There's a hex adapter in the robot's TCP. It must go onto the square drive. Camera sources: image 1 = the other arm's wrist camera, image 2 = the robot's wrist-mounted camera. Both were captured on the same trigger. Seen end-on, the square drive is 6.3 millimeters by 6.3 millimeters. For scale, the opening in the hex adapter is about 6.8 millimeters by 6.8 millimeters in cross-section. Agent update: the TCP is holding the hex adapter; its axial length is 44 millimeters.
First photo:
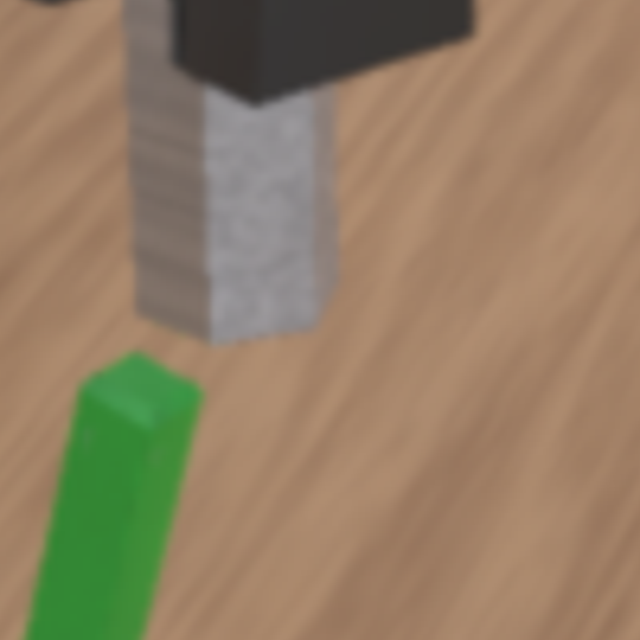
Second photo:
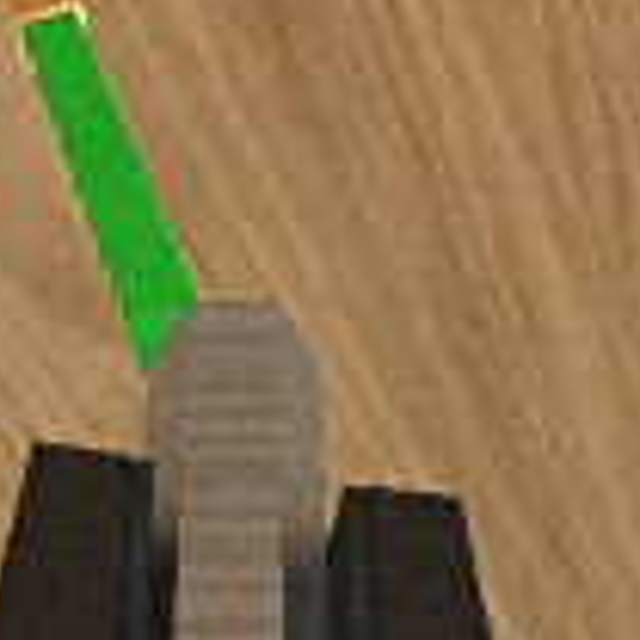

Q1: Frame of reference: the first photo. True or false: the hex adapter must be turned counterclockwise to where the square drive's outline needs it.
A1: True

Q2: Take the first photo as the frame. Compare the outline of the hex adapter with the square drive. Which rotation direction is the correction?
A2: Counterclockwise

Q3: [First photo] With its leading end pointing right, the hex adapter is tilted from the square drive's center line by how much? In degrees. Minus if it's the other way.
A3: 14

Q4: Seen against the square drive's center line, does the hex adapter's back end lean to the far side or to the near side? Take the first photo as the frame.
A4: far side

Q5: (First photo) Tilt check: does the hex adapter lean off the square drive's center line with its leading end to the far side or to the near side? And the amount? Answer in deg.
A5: 7° to the near side

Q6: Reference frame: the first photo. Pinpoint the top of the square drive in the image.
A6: (144, 377)

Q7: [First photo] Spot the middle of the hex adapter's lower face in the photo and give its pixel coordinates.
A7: (236, 302)

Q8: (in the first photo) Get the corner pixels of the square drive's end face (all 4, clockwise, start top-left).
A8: (89, 374), (137, 345), (199, 381), (152, 411)

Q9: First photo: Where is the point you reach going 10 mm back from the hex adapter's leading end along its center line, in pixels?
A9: (233, 164)

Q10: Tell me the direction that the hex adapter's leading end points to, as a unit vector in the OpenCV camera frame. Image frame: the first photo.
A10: [0.13, 0.88, 0.45]

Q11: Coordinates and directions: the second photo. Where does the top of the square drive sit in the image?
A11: (171, 343)

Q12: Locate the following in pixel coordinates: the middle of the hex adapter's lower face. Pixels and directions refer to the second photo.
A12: (234, 357)

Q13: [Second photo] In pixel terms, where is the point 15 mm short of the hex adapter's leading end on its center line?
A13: (232, 484)

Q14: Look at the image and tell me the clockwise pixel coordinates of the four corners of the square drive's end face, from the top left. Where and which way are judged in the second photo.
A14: (135, 327), (195, 311), (206, 359), (146, 375)

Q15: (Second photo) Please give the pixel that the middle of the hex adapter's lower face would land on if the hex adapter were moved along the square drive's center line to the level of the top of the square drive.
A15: (212, 307)

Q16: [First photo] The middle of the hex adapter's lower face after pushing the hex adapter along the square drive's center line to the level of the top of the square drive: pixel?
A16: (214, 391)

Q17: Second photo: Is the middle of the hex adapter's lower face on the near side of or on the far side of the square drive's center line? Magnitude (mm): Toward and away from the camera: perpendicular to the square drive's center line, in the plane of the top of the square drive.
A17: 1.9 mm to the near side
